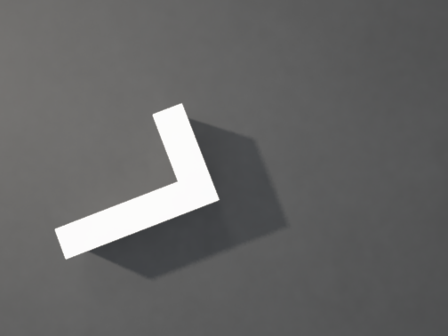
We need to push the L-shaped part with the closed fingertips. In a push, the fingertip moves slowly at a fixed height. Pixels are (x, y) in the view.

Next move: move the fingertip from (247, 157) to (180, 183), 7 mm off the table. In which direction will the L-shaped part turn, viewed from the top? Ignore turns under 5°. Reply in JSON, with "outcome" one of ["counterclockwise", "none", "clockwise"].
{"outcome": "none"}
